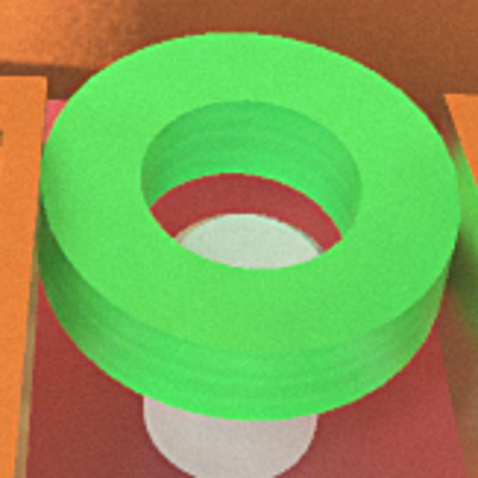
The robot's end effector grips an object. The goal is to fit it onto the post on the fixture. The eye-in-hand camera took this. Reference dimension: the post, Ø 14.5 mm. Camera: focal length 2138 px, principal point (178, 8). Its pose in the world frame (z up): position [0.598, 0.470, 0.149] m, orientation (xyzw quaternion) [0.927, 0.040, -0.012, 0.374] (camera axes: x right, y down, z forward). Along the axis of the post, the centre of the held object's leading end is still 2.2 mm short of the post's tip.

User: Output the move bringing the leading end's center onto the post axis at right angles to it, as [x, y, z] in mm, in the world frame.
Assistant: [0.8, 0.0, 0.2]

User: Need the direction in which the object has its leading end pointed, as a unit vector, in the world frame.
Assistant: [-0.01, -1.00, 0.00]

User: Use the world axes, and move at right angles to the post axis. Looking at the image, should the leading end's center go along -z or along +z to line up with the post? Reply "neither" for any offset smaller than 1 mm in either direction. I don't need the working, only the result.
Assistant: neither

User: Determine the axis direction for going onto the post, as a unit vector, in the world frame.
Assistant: [0.00, -1.00, 0.00]
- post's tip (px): (248, 274)
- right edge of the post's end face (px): (325, 285)
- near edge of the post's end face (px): (240, 335)
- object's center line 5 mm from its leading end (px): (247, 211)
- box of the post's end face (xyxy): [172, 215, 325, 336]
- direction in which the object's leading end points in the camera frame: [-0.07, 0.72, 0.69]
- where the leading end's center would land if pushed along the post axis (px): (238, 272)
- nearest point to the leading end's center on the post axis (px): (251, 256)
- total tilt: 0.4°
